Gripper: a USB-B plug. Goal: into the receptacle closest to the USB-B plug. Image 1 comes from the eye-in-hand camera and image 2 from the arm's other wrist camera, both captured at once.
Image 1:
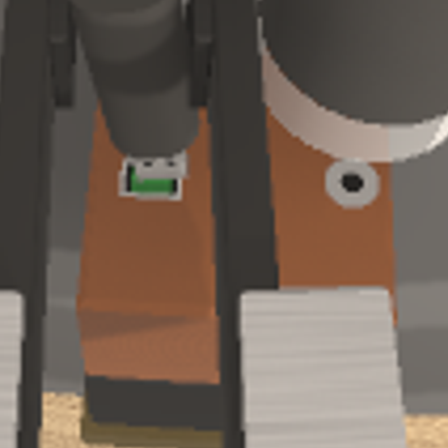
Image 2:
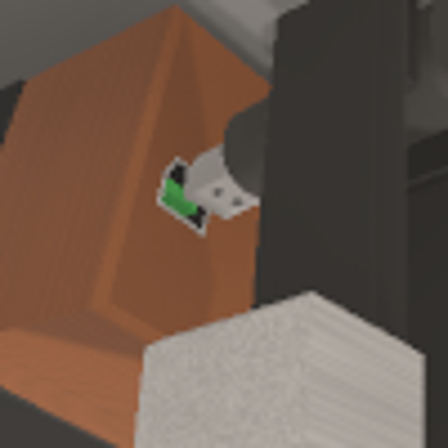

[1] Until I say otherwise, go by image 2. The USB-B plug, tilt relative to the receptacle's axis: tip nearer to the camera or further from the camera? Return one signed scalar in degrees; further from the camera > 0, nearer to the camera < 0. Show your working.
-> If it were straight, the USB-B plug would be seen about 49° from end-on
It's seen about 44° from end-on
Its rear end leans 49 - 44 = 5° nearer to the camera, so its tip points further from the camera
Answer: 5
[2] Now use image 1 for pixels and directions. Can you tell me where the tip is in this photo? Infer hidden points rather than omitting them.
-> (162, 159)
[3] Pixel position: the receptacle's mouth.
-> (151, 172)
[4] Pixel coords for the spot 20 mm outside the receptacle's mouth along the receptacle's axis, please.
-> (153, 112)
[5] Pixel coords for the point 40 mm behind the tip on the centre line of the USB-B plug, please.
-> (130, 19)
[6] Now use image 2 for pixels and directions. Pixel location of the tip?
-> (206, 187)
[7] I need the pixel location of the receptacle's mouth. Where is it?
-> (186, 193)
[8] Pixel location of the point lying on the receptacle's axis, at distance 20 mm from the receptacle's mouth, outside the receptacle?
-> (289, 156)
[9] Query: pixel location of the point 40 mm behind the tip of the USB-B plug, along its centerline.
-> (406, 83)
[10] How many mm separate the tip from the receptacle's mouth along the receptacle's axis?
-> 2.1 mm
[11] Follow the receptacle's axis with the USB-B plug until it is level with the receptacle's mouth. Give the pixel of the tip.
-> (196, 191)
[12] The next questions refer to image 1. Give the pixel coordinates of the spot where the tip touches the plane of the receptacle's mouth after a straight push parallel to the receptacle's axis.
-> (162, 165)
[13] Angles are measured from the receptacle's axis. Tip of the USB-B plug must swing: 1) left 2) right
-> 1
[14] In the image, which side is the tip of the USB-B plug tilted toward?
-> Right
